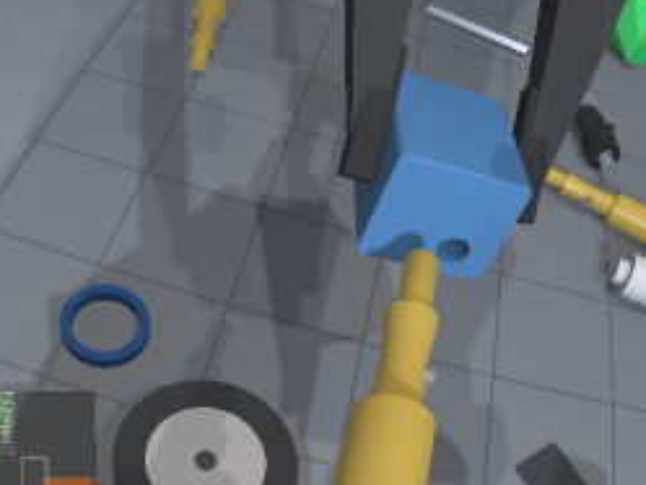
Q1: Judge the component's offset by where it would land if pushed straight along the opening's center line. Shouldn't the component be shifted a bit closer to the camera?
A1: No
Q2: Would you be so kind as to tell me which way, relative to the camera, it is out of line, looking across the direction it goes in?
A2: Toward the camera
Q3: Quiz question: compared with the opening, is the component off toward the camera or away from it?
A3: Toward it
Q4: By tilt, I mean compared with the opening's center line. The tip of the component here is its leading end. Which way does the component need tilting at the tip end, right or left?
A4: Left
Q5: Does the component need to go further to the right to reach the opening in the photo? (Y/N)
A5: Y
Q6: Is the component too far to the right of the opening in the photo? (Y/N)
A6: N
